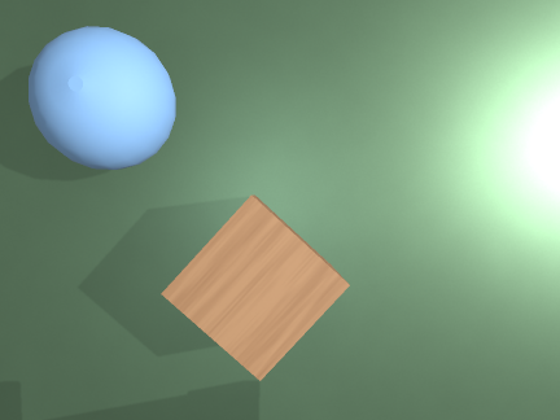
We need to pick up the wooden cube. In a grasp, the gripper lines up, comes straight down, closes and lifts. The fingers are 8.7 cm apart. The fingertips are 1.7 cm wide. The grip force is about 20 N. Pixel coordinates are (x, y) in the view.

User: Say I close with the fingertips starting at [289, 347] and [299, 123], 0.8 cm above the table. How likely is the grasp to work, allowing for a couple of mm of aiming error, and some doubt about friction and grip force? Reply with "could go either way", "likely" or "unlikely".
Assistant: could go either way
